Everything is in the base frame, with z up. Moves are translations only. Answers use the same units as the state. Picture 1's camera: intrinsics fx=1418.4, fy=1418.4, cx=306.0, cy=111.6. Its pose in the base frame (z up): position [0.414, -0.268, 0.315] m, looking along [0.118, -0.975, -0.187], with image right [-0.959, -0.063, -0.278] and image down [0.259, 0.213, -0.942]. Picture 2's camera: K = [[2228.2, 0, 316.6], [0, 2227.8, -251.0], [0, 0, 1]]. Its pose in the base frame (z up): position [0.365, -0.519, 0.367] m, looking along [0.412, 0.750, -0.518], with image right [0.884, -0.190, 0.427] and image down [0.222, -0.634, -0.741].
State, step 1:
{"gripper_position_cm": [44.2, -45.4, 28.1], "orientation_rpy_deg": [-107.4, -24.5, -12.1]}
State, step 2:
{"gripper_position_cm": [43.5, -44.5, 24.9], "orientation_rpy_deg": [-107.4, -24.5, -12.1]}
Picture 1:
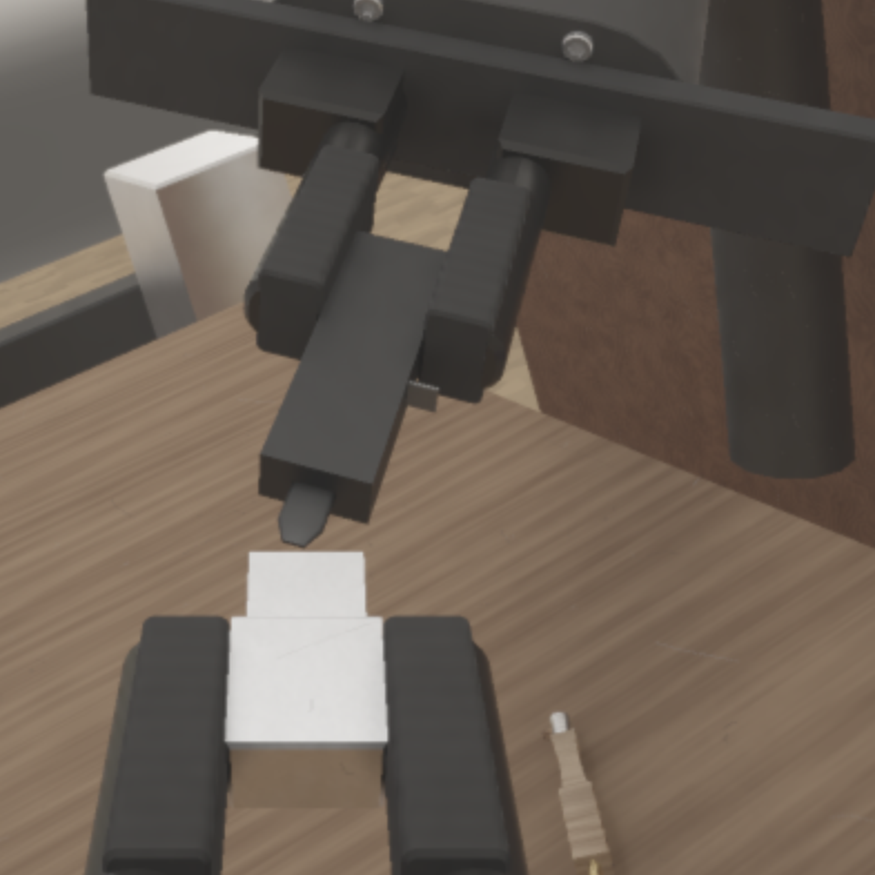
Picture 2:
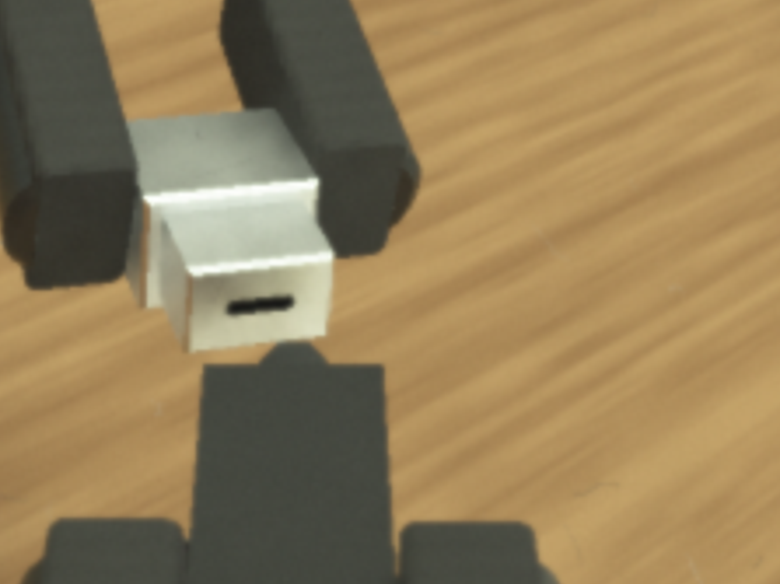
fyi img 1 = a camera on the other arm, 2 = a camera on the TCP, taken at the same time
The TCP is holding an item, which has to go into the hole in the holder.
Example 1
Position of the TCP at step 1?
[44.2, -45.4, 28.1]
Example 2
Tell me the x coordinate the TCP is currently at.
43.5 cm
